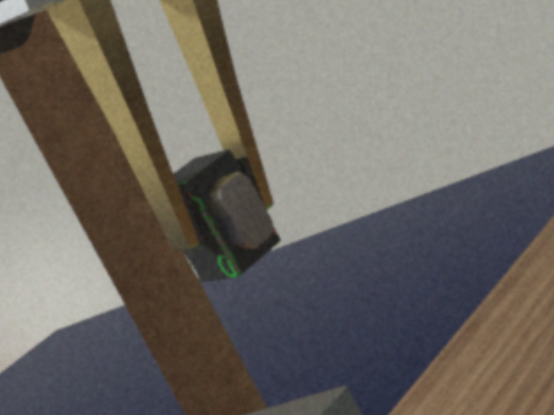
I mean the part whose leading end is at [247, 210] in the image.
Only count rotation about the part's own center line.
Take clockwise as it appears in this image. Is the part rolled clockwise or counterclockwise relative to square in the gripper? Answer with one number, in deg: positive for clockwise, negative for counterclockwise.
-10

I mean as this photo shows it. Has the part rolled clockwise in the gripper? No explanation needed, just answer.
no

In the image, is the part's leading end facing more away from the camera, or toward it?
toward

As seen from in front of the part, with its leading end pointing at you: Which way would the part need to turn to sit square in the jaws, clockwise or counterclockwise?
clockwise

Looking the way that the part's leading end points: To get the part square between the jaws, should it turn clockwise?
no
